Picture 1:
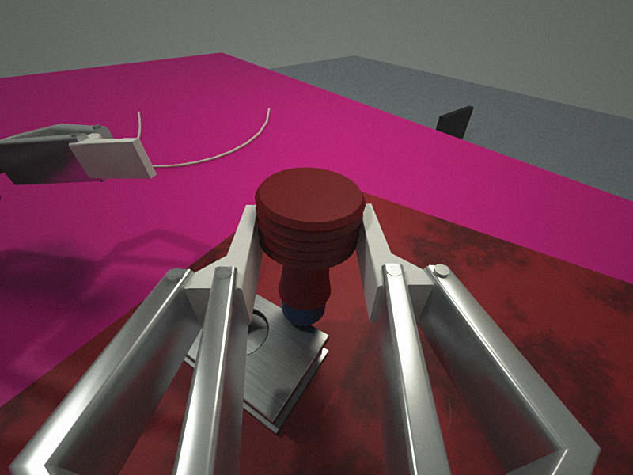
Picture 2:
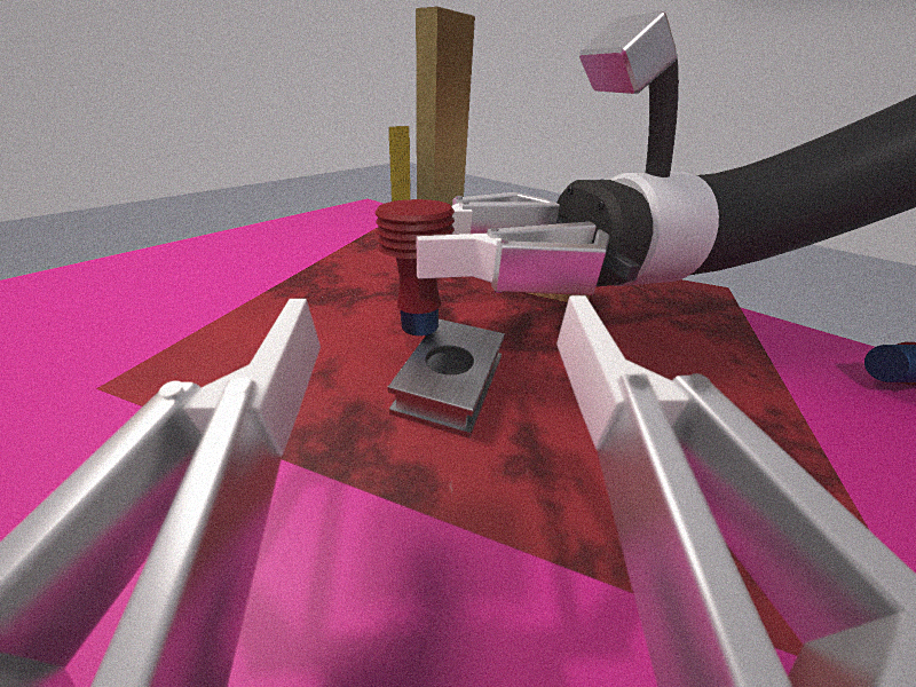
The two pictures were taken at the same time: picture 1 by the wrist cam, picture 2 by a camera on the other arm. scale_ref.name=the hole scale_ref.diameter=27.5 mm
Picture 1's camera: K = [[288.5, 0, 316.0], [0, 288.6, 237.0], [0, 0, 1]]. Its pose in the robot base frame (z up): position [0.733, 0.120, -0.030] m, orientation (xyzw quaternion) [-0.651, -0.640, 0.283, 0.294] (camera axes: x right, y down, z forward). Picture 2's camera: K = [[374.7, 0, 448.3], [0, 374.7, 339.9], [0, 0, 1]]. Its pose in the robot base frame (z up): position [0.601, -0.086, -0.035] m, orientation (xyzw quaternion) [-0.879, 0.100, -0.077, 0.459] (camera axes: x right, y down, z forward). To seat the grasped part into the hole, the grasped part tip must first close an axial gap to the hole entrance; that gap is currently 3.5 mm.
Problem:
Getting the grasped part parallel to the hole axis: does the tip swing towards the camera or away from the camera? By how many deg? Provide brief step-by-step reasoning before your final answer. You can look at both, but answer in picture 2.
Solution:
If it were straight, the grasped part would be seen about 57° from end-on
It's seen about 61° from end-on
Its top leans 61 - 57 = 4° away from the camera, so its tip points towards the camera
=> Away, 4 degrees

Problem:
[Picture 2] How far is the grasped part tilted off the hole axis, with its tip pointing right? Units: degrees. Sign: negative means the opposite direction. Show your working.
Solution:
Tip at (420,326)
50 mm back along its center line: (416,251)
If it were straight, that would be at (420,253)
The difference has a component of 3.6 px left
At about 1.74 px/mm, that's 3.6 / 1.74 = 2.1 mm
Its top leans asin(2.1 / 50) = 2° that way, so its tip points right
=> 2

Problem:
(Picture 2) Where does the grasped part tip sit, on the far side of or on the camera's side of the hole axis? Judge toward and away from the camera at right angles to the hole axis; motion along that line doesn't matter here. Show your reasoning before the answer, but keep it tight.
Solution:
Picture 2: tip at (420,326), hole at (449,359)
Picture 1: tip at (303,307), hole at (241,330)
Let g be the gap along the axis, d the offset away from picture 2's camera, and s the offset to the right in picture 2
s ≈ -18.8 mm
In picture 2 it looks 19.9 mm out along the axis: 0.79 g + 0.61 d + 0.03 s = 19.9
In picture 1 it looks -0.6 mm out along the axis: 0.54 g - 0.51 d - 0.67 s = -0.6
Solving: g = 3.3 mm, d = 29.3 mm
=> Far side

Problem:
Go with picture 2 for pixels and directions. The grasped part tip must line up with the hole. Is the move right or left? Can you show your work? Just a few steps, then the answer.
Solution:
Tip at (420,326), hole at (449,359)
Gap along the axis ≈ 3.5 mm
Pushed straight in, it lands at (420,331)
Its miss has a component of 30.2 px left
Scale that way ≈ 1.61 px/mm
Offset = 30.2 / 1.61 = 18.8 mm
=> Right
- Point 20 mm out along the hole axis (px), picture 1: (234,308)
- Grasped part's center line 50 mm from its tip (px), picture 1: (307,239)
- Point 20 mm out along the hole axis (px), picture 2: (451,331)
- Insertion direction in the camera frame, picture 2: [-0.04, 0.82, 0.57]
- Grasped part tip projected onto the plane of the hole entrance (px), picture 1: (303,311)

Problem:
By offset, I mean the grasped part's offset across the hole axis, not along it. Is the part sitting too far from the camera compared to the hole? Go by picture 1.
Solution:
Yes

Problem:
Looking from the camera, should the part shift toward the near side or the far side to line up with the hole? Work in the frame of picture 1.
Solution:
Near side
